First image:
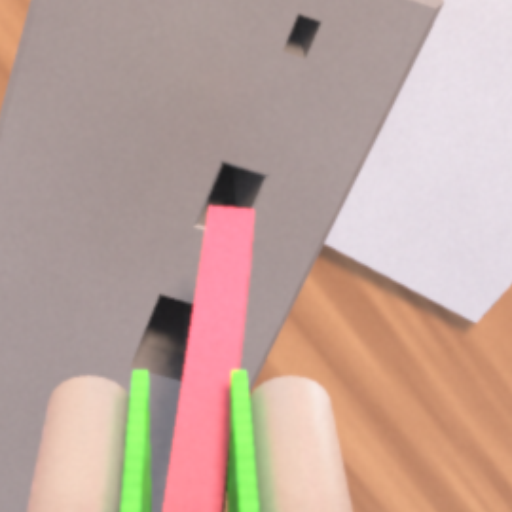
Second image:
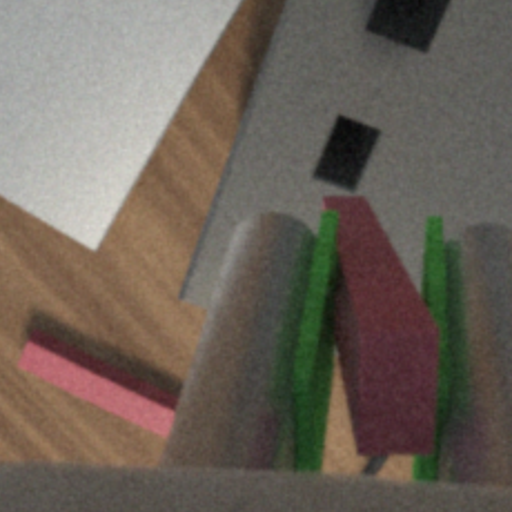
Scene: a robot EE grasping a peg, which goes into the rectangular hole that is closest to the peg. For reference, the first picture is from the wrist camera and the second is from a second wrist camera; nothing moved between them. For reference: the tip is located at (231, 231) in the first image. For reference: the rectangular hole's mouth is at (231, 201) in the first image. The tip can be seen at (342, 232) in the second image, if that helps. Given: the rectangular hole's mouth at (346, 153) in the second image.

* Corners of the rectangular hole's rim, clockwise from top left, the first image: (222, 163), (265, 177), (238, 238), (197, 225)
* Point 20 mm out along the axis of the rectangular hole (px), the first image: (238, 287)
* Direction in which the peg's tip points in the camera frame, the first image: [0.13, -0.76, 0.63]
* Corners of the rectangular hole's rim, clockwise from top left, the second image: (338, 114), (381, 131), (354, 191), (312, 176)
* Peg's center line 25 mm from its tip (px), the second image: (361, 286)
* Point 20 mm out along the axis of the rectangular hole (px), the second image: (334, 235)
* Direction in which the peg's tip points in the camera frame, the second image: [-0.09, -0.07, 0.99]
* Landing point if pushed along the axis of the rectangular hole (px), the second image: (350, 177)
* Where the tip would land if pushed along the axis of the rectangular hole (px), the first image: (227, 177)
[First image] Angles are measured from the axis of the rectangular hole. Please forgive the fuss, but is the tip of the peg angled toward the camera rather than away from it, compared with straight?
Yes
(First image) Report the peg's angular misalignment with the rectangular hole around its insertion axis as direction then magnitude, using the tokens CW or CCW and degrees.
CCW 20
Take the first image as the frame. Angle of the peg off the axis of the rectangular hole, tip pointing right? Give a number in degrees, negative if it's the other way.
9
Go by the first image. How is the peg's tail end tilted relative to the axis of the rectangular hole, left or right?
Left
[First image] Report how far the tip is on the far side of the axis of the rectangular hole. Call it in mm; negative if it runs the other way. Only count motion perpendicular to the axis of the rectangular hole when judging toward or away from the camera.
-3.5
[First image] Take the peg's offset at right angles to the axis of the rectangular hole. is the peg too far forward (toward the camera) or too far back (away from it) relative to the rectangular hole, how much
too far forward, 3.5 mm
